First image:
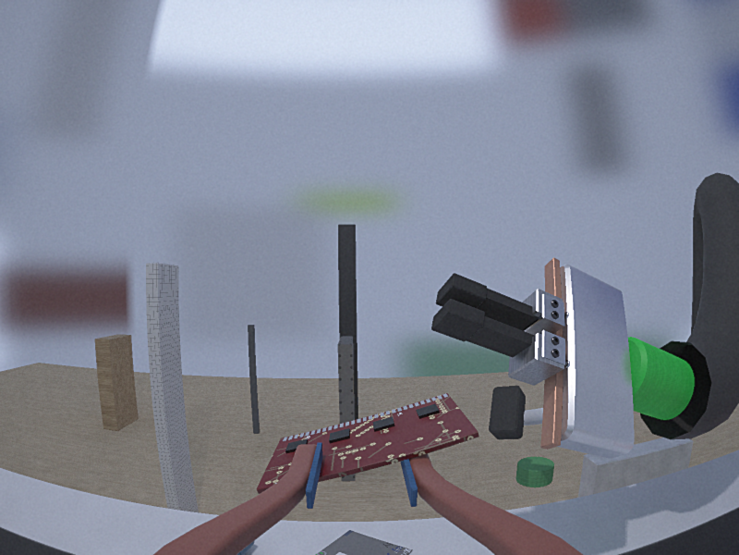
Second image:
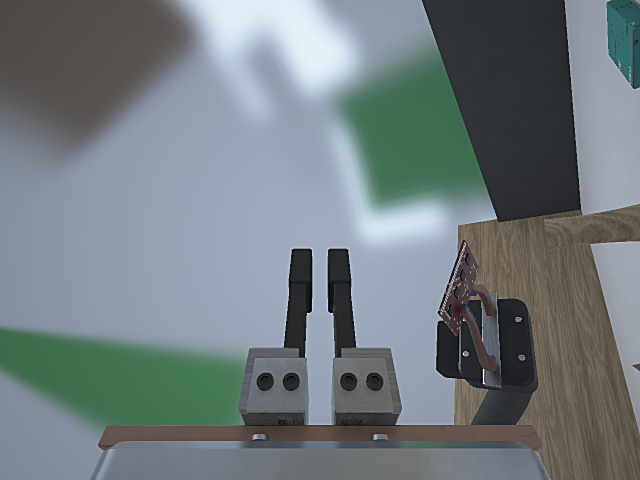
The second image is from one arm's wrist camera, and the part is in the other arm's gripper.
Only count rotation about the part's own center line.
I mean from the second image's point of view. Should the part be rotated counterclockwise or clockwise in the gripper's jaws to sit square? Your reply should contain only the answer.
Counterclockwise
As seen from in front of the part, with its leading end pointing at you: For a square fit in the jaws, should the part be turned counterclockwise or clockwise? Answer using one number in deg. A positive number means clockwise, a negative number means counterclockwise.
-15.1
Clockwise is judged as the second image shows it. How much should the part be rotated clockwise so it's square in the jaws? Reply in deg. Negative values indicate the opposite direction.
-15.1
